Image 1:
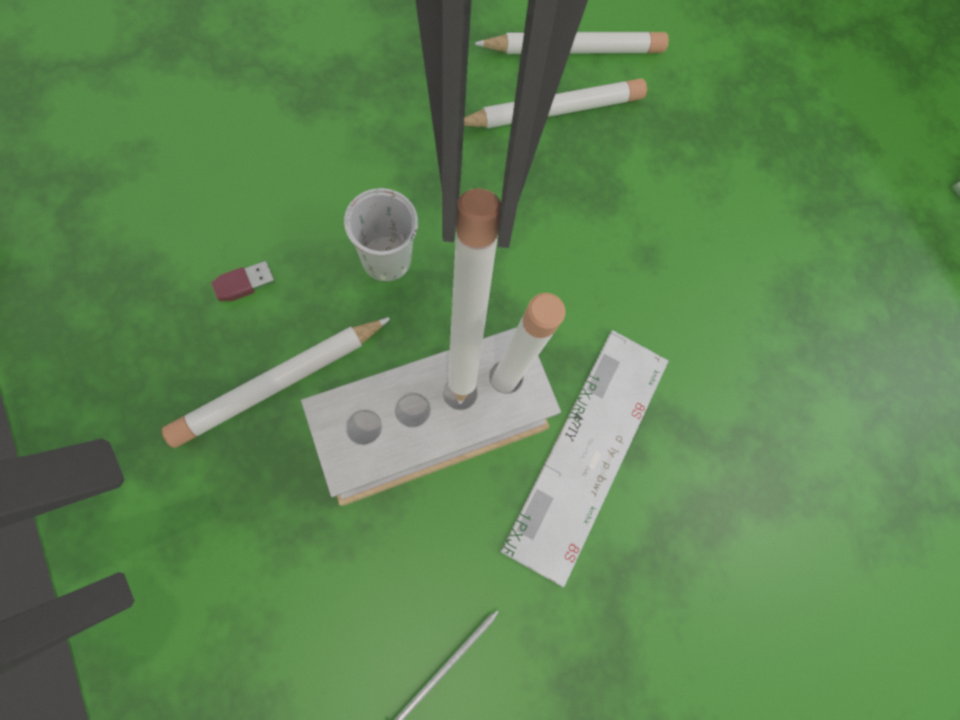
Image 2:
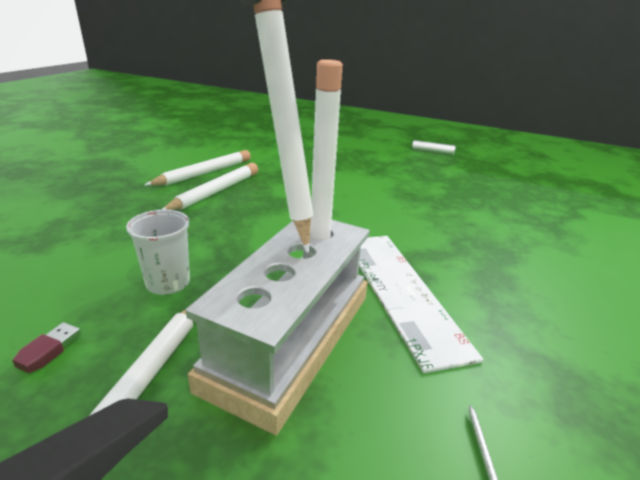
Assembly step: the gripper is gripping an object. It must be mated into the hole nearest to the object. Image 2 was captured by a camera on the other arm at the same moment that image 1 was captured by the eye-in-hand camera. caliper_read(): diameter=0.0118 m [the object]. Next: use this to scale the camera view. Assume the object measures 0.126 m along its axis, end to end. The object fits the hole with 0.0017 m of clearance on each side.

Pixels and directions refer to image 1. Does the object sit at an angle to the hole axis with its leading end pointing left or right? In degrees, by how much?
Right, 1 degree
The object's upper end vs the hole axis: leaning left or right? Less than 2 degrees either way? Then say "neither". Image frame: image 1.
neither
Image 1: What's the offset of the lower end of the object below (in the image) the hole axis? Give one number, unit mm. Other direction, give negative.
4.7
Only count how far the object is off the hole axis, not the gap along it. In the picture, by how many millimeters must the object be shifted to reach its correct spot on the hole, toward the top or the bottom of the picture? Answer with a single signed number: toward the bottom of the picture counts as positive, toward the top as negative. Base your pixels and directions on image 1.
-4.7 mm
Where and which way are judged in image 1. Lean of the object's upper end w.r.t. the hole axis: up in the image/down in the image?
Up
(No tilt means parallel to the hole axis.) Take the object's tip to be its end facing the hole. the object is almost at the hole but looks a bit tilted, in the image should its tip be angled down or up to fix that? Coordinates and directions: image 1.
its tip should be angled up.
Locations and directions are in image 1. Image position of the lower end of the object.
(460, 402)
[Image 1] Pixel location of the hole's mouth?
(460, 393)
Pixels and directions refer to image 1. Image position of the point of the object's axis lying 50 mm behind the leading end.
(465, 346)
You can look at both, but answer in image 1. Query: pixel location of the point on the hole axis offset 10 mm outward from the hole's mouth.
(461, 388)
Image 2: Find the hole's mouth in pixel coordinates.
(301, 250)
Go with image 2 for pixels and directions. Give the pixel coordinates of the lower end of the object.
(307, 252)
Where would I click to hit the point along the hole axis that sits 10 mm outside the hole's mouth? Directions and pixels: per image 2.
(302, 234)
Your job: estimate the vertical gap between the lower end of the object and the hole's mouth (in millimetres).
1.3 mm
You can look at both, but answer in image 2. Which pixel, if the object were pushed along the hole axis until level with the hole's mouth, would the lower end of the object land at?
(307, 254)
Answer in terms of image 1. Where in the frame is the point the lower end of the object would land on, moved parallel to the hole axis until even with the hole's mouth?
(460, 403)
